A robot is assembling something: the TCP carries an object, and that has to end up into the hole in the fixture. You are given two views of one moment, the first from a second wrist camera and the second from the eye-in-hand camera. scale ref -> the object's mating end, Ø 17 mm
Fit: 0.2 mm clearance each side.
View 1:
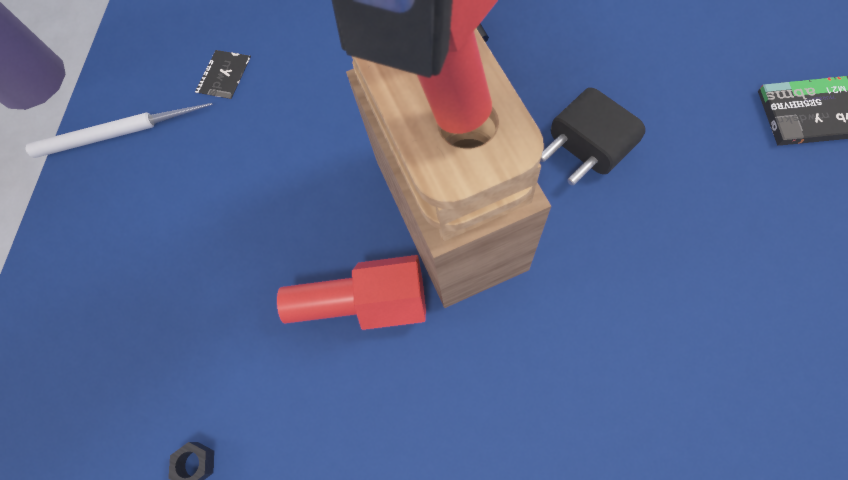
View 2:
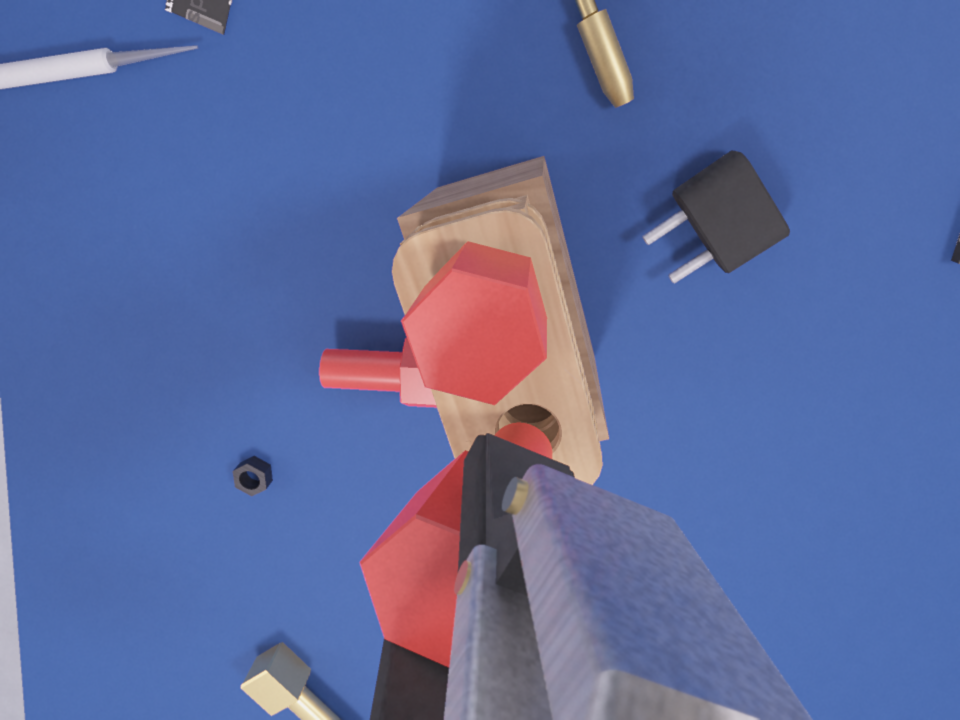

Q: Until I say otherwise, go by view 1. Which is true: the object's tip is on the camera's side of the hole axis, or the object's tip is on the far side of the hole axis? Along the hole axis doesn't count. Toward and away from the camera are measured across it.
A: camera's side
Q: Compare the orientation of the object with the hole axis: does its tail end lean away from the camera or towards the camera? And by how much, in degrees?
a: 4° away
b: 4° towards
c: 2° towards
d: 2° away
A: a
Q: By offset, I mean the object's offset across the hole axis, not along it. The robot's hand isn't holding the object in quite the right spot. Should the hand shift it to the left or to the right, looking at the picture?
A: It should shift it to the right.
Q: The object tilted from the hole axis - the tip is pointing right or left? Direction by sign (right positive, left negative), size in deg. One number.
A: 11
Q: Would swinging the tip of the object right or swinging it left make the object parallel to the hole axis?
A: left
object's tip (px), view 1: [463, 109]
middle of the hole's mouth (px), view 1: [467, 122]
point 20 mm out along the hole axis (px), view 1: [467, 80]
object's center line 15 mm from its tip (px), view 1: [450, 73]
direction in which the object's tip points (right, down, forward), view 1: [0.28, 0.41, 0.87]
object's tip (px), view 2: [521, 452]
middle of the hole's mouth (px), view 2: [528, 433]
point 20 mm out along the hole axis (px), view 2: [525, 470]
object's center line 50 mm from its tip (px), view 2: [465, 552]
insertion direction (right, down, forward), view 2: [0.10, -0.36, 0.93]
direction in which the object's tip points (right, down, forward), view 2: [0.28, -0.26, 0.92]
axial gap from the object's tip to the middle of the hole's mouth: 8.9 mm
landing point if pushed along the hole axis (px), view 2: [522, 436]
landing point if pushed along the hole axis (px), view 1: [463, 126]
